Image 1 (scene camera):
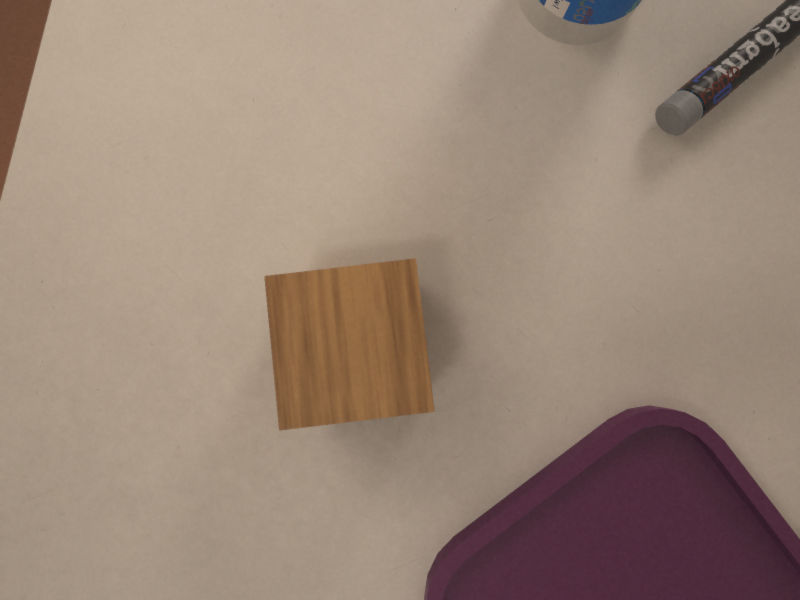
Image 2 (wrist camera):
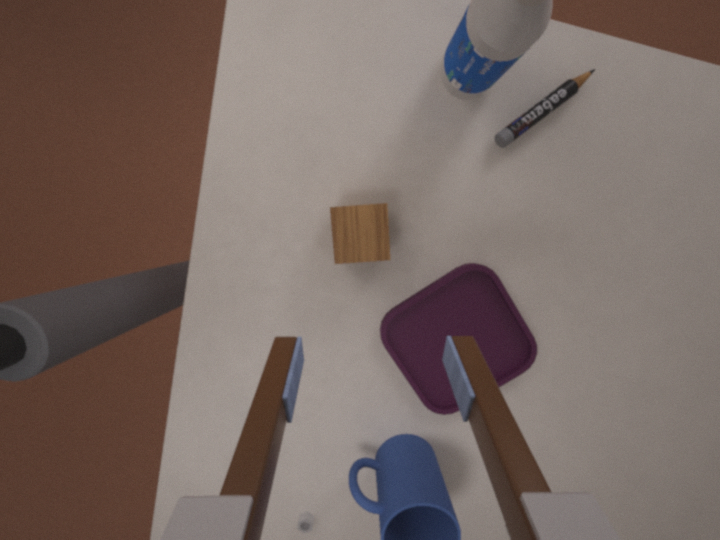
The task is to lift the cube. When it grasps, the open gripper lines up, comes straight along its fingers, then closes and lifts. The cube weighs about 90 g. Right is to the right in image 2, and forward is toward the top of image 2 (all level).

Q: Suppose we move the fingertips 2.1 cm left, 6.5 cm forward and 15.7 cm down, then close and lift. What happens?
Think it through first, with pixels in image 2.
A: Open fingertips: (307, 228) and (383, 228)
Their height above the table: 1.5 cm
Way in: a finger hits the cube at (386, 253).
Answer: A finger hits the cube on the way in.
